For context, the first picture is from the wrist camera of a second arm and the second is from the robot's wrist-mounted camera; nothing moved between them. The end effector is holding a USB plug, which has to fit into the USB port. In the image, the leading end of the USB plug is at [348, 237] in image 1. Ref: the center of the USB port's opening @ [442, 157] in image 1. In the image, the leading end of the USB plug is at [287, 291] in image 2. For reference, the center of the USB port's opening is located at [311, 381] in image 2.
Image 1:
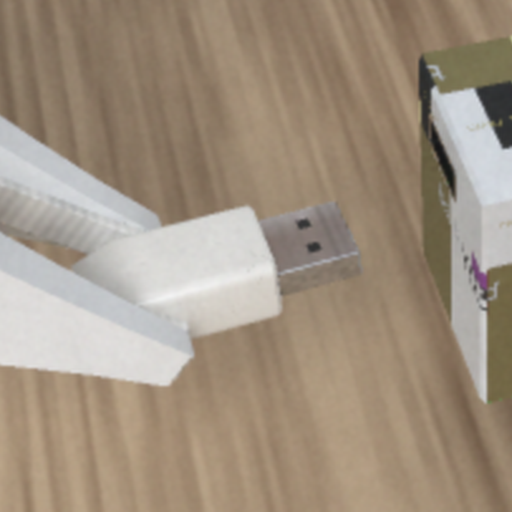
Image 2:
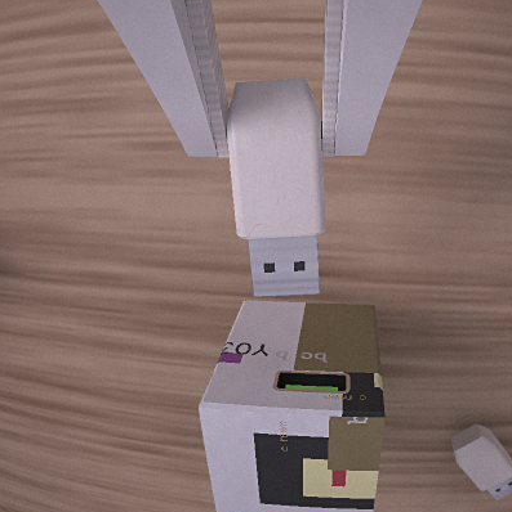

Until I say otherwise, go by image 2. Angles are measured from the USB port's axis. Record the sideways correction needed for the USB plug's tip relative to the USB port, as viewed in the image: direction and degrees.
Left, 3°
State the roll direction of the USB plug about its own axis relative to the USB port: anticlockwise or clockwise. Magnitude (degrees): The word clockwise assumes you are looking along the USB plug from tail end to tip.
4° anticlockwise
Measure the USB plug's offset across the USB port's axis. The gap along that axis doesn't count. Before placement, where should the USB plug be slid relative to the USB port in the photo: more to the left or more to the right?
It should be slid more to the right.
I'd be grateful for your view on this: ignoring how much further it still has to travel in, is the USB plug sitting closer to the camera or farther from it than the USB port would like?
farther
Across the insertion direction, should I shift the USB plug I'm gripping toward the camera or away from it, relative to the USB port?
I should shift it toward the camera.
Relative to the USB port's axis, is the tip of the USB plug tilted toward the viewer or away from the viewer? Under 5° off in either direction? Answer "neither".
neither
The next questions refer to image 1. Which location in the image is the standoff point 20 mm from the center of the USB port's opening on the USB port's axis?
[306, 186]
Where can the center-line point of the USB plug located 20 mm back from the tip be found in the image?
[210, 273]
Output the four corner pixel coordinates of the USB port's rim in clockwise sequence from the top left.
[430, 116], [455, 174], [455, 200], [430, 142]
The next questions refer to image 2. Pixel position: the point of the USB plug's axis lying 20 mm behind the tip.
[279, 184]
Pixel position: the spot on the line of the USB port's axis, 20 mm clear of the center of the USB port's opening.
[312, 284]
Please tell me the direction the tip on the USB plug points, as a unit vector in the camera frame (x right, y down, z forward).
[0.06, 0.94, 0.33]
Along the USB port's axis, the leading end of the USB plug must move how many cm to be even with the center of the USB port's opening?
1.54 cm
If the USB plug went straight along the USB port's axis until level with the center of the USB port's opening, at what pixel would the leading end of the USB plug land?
[288, 360]
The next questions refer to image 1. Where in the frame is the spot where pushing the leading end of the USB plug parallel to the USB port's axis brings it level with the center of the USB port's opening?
[453, 214]
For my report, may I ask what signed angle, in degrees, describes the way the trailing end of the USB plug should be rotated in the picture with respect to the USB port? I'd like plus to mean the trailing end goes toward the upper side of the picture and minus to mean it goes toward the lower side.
+3°
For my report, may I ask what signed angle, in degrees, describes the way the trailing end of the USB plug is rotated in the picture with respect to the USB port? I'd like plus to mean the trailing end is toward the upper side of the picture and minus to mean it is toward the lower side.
-3°
